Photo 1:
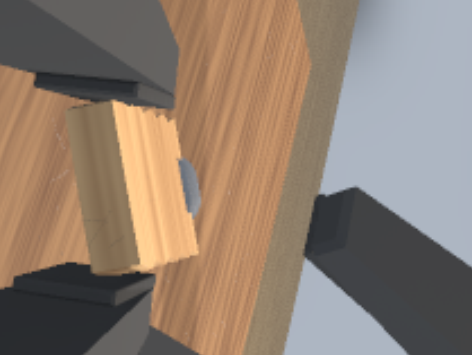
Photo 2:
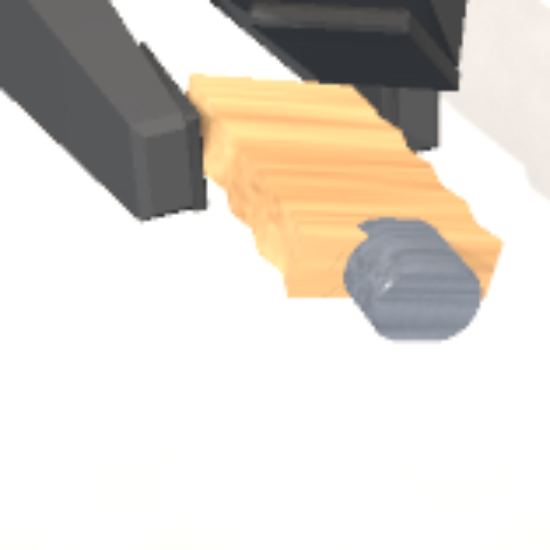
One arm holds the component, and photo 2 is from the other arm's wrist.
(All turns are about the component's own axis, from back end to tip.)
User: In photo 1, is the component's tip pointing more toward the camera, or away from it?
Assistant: away

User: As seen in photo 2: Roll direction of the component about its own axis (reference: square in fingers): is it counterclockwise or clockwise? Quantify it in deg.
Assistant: clockwise, 17 degrees

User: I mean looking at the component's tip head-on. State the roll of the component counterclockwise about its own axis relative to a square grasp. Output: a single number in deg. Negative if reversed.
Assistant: -17
